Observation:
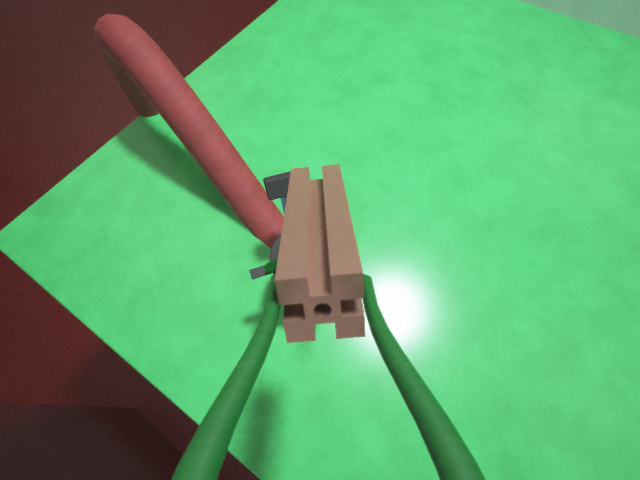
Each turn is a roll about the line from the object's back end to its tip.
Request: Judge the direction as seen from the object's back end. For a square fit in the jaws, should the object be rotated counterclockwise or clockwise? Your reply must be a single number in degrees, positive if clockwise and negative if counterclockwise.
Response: 7
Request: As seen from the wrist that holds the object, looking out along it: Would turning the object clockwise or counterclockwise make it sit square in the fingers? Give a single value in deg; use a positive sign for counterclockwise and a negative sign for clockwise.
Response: -7
